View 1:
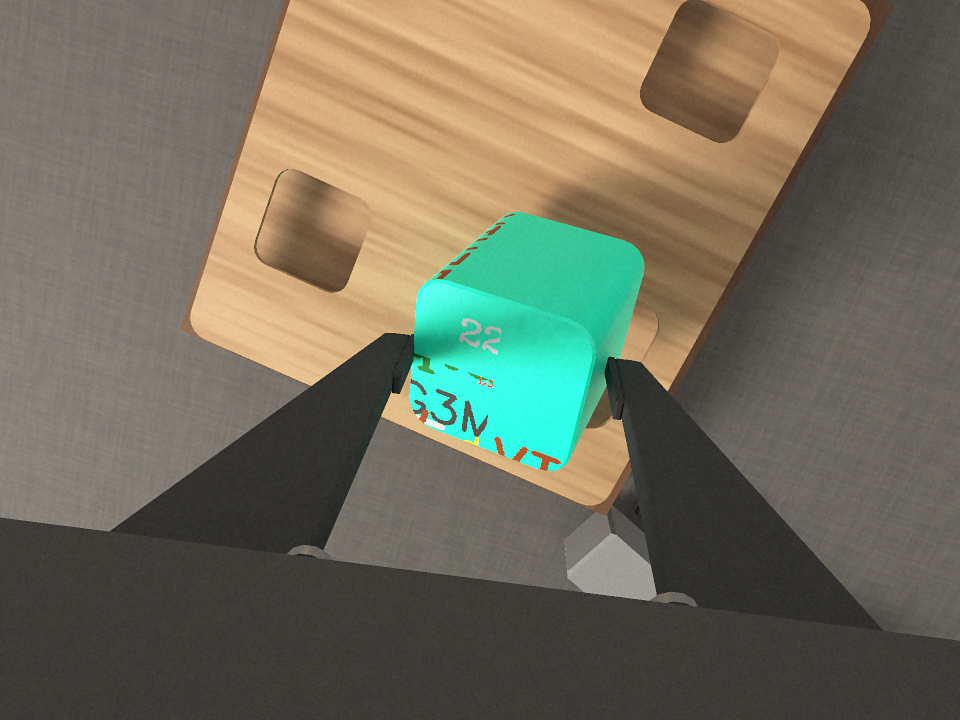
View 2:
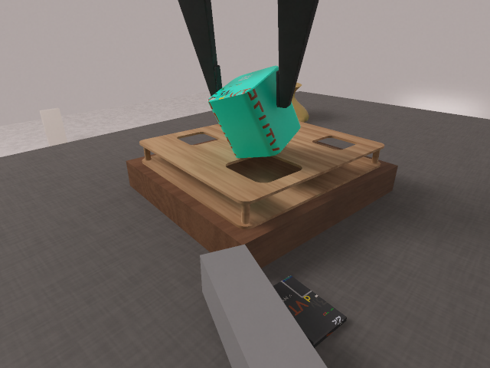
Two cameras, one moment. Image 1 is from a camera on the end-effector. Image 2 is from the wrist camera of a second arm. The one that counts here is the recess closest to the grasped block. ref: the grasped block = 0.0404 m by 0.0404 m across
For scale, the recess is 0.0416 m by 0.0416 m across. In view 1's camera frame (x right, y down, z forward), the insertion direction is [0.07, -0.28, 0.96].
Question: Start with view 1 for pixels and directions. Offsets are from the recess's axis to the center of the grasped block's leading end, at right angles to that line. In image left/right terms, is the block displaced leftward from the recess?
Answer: Yes
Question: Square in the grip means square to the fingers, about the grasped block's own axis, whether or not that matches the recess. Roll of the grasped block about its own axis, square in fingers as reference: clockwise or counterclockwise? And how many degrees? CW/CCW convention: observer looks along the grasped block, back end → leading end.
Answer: clockwise, 2.5°
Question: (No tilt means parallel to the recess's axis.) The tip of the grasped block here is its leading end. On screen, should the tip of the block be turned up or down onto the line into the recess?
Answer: down
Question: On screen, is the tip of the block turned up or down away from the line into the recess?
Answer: up
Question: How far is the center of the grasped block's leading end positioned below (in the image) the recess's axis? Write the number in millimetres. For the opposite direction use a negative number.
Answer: -18.0
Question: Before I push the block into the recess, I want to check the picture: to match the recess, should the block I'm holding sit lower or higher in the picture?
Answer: lower
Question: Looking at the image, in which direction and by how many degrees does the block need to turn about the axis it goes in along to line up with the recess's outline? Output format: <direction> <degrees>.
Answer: clockwise 12.9
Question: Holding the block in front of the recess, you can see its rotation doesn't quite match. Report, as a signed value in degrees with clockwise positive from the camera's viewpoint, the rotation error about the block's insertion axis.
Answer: -12.9 degrees
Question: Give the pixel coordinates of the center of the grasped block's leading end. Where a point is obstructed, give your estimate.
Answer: [558, 294]
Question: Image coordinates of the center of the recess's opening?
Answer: [570, 348]
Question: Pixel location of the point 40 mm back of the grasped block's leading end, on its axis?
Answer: [503, 368]
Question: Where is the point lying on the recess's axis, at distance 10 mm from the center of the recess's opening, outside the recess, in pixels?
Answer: [572, 357]
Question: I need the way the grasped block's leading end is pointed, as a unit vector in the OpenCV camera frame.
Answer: [0.40, -0.48, 0.78]
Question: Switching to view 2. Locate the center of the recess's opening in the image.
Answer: [263, 166]
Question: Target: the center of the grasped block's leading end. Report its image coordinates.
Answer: [268, 142]
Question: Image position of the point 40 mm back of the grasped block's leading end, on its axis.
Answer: [245, 90]
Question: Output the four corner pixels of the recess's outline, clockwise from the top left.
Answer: [221, 164], [264, 151], [306, 168], [262, 185]
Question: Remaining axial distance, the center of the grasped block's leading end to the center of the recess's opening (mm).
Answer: 11.5 mm
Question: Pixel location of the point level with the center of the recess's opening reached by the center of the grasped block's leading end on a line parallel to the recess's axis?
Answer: [267, 156]
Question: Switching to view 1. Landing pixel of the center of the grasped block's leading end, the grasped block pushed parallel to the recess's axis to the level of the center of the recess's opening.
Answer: [557, 287]
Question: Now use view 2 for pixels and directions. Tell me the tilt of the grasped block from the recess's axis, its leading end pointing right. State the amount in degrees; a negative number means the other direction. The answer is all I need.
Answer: 23.9
